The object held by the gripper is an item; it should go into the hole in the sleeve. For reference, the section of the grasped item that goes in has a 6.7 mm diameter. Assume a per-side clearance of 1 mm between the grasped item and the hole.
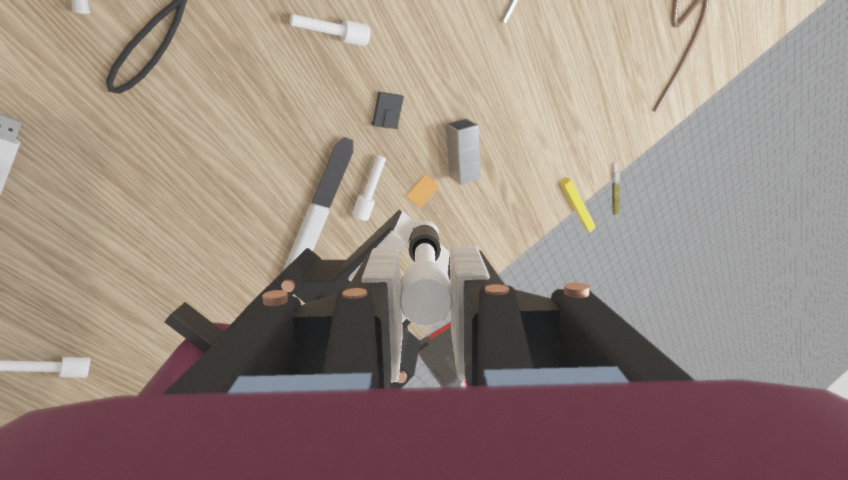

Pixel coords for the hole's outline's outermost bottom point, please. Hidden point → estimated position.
(424, 262)
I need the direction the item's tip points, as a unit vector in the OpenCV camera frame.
[-0.01, -0.23, 0.97]
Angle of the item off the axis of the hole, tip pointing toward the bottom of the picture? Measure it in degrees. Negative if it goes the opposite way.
0.1
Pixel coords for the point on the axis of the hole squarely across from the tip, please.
(424, 250)
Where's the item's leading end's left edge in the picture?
(415, 252)
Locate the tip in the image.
(424, 252)
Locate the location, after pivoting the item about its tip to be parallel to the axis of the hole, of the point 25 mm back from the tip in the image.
(425, 273)
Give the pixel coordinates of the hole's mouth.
(424, 250)
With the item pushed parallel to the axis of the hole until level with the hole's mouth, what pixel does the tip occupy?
(424, 252)
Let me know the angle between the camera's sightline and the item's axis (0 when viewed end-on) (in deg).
14.6
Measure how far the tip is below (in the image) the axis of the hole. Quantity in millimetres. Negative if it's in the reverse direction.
0.8
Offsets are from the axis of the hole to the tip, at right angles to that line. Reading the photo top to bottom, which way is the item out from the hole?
Toward the bottom
